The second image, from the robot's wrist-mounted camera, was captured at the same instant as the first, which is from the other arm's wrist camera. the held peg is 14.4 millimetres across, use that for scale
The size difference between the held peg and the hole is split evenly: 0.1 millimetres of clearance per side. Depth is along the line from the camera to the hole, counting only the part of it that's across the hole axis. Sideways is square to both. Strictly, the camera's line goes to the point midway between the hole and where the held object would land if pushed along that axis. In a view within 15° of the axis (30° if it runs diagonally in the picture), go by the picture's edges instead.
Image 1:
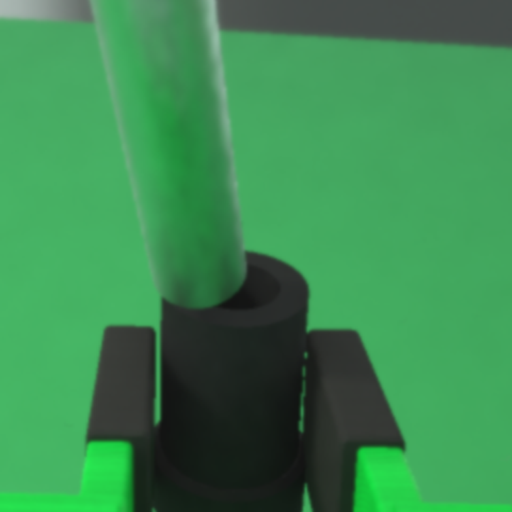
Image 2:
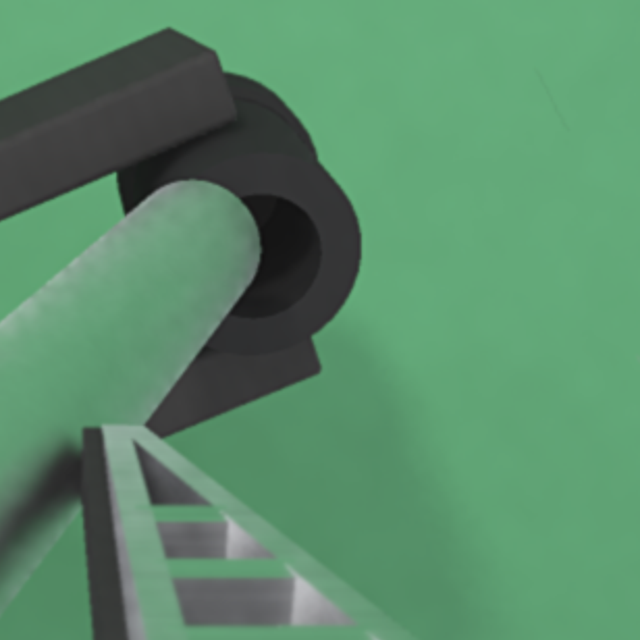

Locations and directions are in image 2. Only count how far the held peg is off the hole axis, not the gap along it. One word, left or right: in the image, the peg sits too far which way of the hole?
left

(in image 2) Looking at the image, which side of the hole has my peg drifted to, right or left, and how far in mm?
Left, 5.0 mm

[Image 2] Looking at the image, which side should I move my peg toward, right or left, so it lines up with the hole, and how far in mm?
Right, 5.0 mm

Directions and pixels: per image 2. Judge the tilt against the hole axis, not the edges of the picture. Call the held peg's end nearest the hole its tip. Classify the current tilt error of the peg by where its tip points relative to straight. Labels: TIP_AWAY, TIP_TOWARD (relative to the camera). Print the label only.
TIP_AWAY

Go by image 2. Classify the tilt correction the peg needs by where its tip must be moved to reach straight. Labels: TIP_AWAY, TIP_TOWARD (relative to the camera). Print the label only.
TIP_TOWARD

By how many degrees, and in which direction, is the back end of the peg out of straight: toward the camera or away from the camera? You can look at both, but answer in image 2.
10°, toward the camera

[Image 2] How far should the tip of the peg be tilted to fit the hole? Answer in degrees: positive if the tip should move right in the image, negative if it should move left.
-19°

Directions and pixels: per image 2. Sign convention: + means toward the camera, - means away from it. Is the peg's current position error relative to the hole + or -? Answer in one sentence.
The error is +.

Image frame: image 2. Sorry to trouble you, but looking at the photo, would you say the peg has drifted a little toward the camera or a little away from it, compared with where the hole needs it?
toward
